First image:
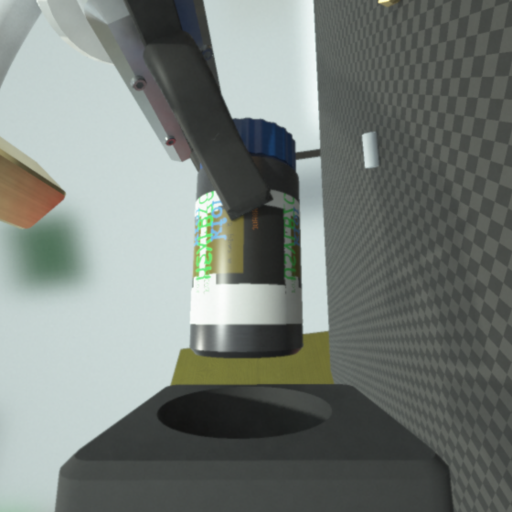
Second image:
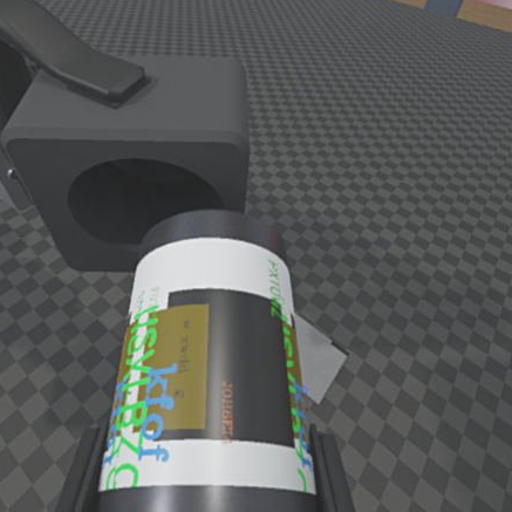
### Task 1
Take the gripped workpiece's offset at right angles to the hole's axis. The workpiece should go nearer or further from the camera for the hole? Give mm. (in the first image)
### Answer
Nearer, 19.0 mm.
